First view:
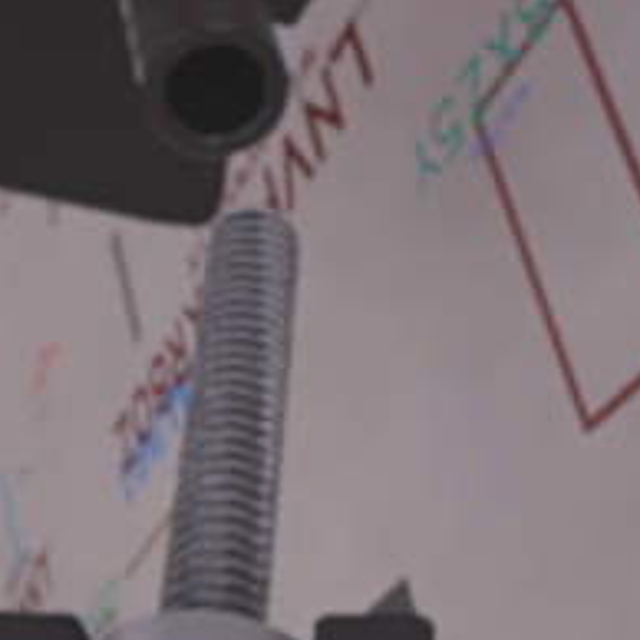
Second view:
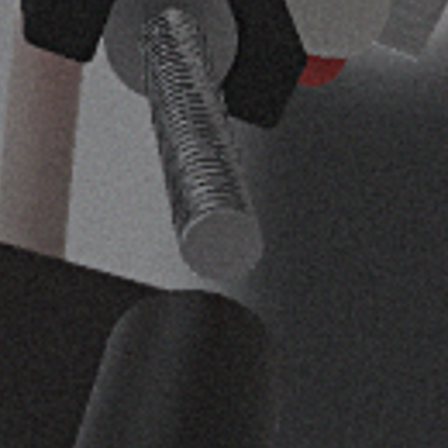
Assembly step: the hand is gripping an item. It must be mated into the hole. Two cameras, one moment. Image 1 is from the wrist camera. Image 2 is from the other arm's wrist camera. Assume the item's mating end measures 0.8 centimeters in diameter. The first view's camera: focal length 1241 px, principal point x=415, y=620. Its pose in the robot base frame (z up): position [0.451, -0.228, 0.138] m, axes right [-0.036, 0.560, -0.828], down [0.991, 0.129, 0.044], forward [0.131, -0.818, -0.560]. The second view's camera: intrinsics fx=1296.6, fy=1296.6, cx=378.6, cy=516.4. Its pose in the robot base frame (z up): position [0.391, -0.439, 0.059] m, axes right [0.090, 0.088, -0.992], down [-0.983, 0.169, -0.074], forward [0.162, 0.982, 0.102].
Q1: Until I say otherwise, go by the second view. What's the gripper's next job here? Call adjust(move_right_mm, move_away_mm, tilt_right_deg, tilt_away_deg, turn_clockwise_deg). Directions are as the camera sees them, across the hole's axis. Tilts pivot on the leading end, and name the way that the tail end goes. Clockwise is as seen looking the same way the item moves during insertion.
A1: adjust(-0.1, 0.6, 14, 4, 0)

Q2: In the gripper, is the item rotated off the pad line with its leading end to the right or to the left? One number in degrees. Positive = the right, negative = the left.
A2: 0.0
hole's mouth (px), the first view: x=217, y=95
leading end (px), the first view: x=255, y=238
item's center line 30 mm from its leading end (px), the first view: x=224, y=518
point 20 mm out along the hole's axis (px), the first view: x=255, y=234
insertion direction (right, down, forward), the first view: [-0.24, -0.82, 0.52]
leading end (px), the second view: x=222, y=247
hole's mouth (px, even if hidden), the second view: x=196, y=365
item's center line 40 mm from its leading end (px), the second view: x=173, y=51
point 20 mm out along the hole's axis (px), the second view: x=220, y=251
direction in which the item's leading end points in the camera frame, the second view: [0.22, 0.70, -0.68]
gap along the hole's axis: 19.8 mm
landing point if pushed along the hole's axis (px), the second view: x=198, y=359
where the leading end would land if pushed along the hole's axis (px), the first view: x=218, y=101
